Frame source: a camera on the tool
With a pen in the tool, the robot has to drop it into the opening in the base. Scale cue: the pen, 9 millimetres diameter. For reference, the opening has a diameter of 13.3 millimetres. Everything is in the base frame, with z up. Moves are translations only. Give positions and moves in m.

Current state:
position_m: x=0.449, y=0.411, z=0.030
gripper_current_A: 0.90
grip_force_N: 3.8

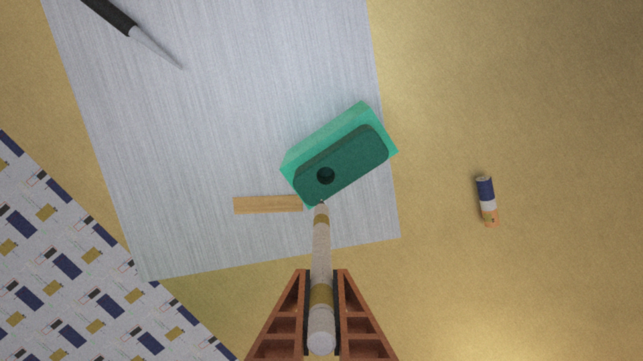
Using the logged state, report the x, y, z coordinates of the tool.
x=0.449, y=0.411, z=0.030
